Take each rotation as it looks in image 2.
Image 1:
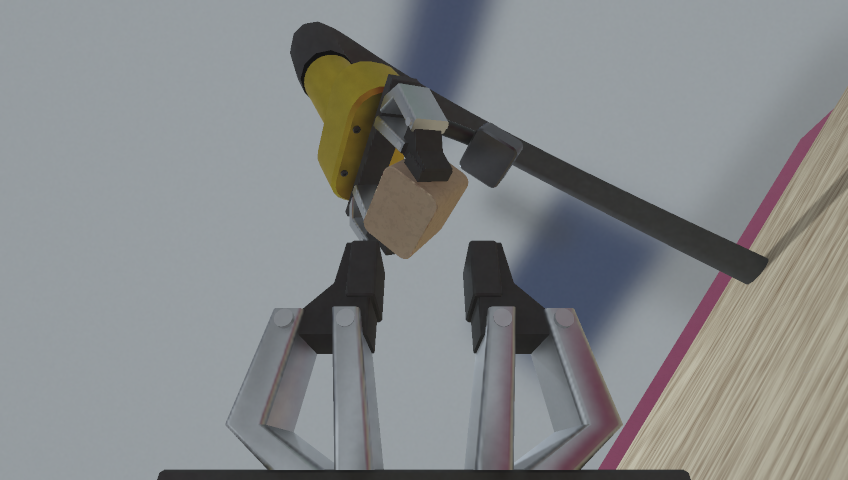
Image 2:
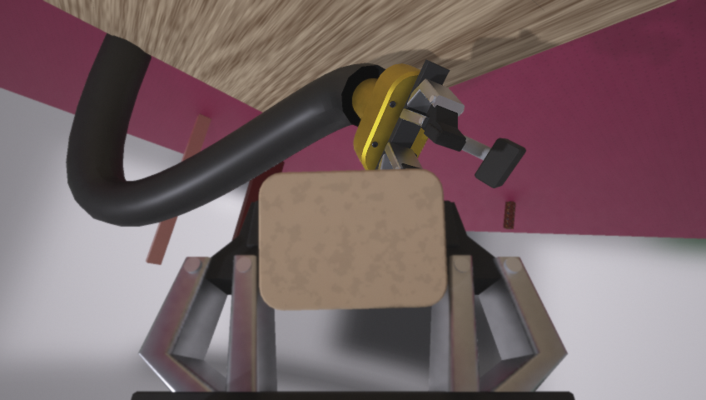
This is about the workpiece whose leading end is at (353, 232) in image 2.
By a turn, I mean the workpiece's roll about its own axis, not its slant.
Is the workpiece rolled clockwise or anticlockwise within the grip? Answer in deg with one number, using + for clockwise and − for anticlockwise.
-1.5
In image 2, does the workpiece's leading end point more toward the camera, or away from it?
Away
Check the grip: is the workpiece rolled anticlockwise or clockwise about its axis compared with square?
Anticlockwise
